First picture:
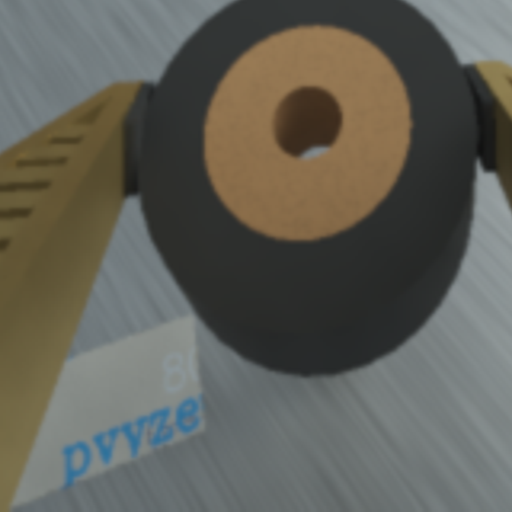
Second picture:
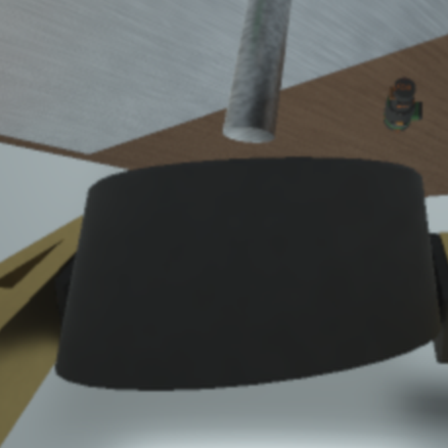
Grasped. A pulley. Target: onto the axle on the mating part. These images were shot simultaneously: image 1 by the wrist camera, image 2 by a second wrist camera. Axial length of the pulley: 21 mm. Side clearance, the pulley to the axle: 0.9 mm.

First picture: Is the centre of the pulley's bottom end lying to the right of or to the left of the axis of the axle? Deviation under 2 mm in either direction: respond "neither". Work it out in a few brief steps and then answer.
Leading end at (321, 180), axle at (344, 199)
Gap along the axis ≈ 8.0 mm
Pushed straight on, it lands at (321, 196)
Its miss has a component of 22.8 px left
Scale that way ≈ 5.62 px/mm
Offset = 22.8 / 5.62 = 4.1 mm
Answer: left
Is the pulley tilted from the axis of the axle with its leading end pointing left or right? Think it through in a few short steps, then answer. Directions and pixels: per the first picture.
Leading end at (321, 180)
20 mm back along its center line: (307, 123)
If it were straight, that would be at (321, 133)
The difference has a component of 13.7 px left
At about 6.54 px/mm, that's 13.7 / 6.54 = 2.1 mm
Its back end leans asin(2.1 / 20) = 6° that way, so its leading end points right
Answer: right
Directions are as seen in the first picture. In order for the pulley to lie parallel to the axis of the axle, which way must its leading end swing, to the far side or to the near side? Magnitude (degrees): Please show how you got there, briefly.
Leading end at (321, 180)
20 mm back along its center line: (307, 123)
If it were straight, that would be at (321, 133)
The difference has a component of 10.1 px to the far side
At about 6.97 px/mm, that's 10.1 / 6.97 = 1.4 mm
Its back end leans asin(1.4 / 20) = 4° that way, so its leading end points to the near side
Answer: far side, 4 deg
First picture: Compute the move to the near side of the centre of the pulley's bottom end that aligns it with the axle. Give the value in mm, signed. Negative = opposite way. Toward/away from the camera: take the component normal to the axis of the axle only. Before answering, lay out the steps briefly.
The first picture: leading end at (321, 180), axle at (344, 199)
The second picture: leading end at (266, 184), axle at (249, 135)
Let g be the gap along the axis, d the offset away from the first picture's camera, and s the offset to the right in the first picture
s ≈ -4.1 mm
In the first picture it looks 2.5 mm out along the axis: 0.28 g + 0.96 d + 0.05 s = 2.5
In the second picture it looks 7.7 mm out along the axis: 0.96 g + 0.28 d + 0.04 s = 7.7
Solving: g = 8.1 mm, d = 0.5 mm
Answer: 0.5
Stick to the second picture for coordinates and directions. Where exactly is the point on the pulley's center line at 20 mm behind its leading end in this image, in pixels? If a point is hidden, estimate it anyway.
(263, 326)
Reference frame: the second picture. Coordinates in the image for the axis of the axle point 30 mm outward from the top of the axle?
(216, 344)
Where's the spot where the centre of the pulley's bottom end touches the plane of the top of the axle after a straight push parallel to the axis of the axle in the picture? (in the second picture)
(272, 137)
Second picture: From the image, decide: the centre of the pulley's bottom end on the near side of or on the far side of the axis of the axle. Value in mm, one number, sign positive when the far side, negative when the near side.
0.0
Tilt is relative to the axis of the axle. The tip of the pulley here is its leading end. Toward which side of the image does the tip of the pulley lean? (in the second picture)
Left
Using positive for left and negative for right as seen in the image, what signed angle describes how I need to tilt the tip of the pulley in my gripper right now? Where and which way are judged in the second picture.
-6°
